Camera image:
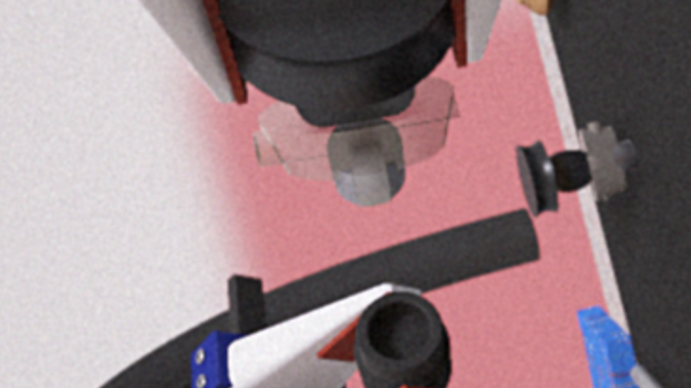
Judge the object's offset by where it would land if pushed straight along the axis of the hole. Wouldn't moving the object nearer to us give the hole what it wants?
Yes
